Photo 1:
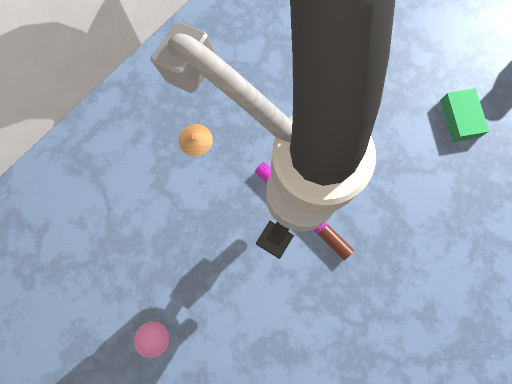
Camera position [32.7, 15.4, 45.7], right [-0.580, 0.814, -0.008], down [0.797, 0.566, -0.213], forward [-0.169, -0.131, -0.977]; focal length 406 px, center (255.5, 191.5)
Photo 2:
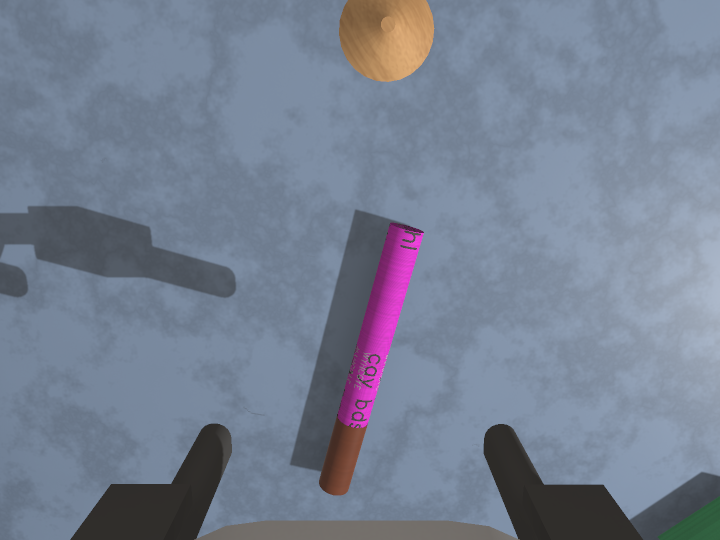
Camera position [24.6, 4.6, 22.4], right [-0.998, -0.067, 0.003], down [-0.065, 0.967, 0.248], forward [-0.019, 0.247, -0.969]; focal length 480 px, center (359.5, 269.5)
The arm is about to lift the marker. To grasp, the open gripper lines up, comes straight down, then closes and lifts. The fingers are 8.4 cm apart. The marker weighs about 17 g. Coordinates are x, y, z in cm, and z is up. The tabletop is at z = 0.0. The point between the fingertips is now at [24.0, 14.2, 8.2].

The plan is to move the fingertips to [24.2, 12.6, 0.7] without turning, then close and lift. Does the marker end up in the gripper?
Yes

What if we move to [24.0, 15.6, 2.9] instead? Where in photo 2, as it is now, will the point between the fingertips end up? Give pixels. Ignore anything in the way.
[355, 398]

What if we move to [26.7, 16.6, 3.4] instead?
[294, 422]

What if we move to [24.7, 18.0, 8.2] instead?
[331, 537]

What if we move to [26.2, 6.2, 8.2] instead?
[302, 200]
